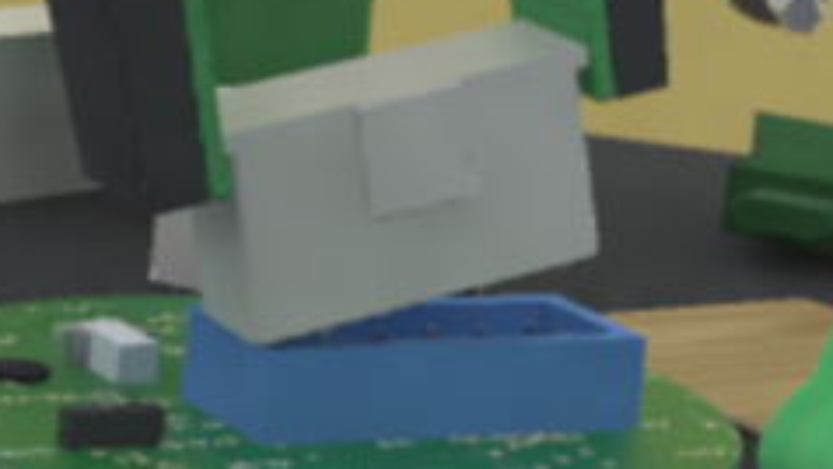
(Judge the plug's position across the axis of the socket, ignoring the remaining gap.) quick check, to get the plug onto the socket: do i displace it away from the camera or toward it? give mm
away from the camera, 6.3 mm
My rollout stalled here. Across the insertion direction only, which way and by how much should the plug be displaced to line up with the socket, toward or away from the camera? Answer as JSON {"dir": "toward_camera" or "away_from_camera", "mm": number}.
{"dir": "away_from_camera", "mm": 6.3}
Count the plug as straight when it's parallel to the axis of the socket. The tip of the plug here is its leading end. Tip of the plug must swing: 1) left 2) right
1
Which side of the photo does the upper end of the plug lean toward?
The left.
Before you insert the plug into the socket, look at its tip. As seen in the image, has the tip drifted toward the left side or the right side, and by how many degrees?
The right side, 12 degrees
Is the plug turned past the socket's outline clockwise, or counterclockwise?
clockwise
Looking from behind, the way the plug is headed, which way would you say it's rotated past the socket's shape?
Clockwise.
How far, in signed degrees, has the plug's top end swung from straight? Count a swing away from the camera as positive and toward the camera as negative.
-7°
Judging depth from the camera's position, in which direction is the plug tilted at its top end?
Toward the camera's position
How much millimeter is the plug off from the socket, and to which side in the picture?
2.1 mm to the left
